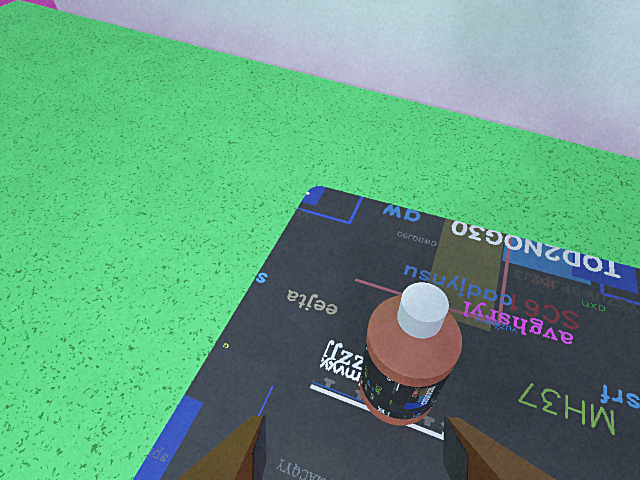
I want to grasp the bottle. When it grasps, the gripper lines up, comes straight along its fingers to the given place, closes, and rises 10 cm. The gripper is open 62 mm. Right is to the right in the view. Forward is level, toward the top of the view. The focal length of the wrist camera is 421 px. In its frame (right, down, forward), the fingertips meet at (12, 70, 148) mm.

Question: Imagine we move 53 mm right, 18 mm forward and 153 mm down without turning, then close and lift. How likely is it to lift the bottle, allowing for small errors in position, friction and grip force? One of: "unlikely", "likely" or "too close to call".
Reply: unlikely
